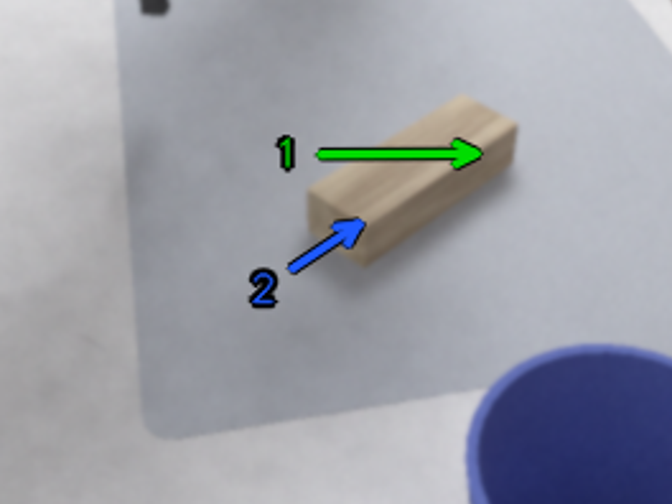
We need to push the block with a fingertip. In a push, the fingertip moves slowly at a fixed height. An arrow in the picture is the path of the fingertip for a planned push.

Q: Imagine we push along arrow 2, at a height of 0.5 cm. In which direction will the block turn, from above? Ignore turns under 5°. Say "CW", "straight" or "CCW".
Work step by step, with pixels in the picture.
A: The push goes from (292, 268) to (358, 224).
In the picture, it goes mostly right.
The center of mass is at (416, 175). Projected to the push's height, it's at (415, 186).
The push's line passes through the center of mass.
Pushing right, through the center of mass, slides it with almost no turn.
Answer: straight
